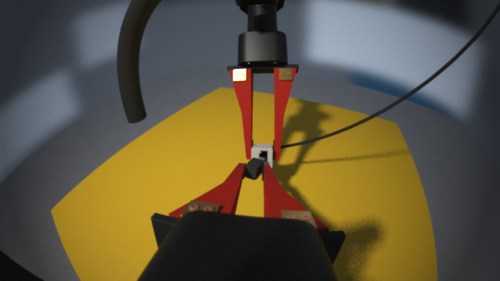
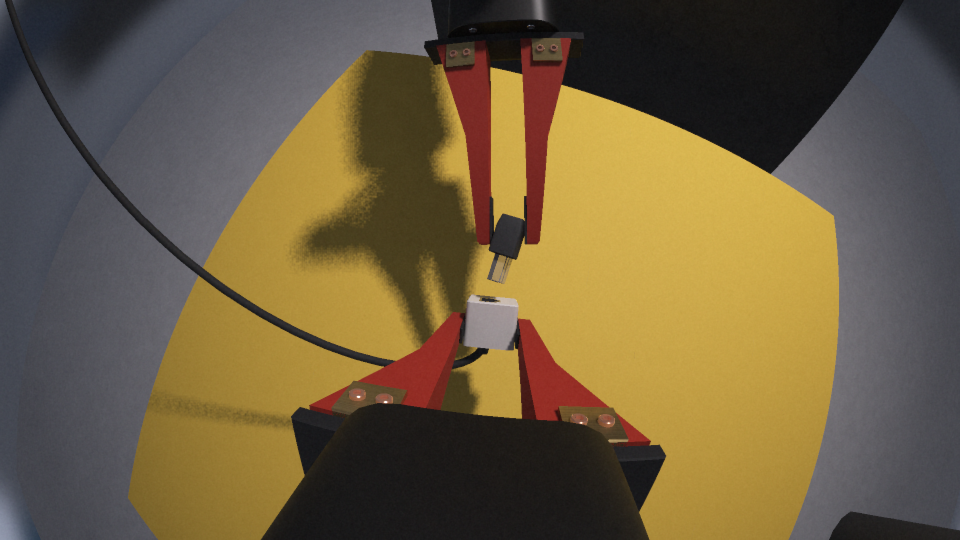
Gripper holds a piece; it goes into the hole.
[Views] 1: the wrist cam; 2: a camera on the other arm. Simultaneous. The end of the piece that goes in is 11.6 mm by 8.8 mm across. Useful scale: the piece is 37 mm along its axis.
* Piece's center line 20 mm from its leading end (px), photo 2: (505, 247)
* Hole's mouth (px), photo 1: (264, 155)
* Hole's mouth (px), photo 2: (488, 300)
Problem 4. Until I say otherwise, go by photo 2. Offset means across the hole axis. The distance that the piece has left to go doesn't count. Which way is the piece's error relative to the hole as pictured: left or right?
Right
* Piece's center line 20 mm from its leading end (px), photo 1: (255, 167)
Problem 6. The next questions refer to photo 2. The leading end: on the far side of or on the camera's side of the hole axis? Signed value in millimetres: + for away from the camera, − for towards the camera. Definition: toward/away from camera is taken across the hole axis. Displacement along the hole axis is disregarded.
4.1
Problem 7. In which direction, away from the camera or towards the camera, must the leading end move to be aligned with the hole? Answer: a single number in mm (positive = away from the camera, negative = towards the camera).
-4.1
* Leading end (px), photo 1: (261, 161)
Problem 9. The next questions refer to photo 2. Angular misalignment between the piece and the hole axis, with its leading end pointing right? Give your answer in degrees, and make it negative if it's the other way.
-12
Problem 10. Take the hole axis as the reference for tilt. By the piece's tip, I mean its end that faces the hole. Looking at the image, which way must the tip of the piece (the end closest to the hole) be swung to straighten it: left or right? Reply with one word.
right
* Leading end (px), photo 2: (494, 280)
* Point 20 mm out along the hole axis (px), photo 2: (491, 264)
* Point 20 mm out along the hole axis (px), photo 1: (262, 160)
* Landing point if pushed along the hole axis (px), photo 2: (492, 299)
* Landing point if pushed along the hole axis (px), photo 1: (262, 158)
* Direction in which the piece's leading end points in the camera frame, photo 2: [-0.30, 0.95, 0.04]
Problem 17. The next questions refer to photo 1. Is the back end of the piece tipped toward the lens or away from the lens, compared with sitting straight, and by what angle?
Away from the lens, 5°
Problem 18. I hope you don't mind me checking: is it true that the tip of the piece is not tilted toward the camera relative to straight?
No
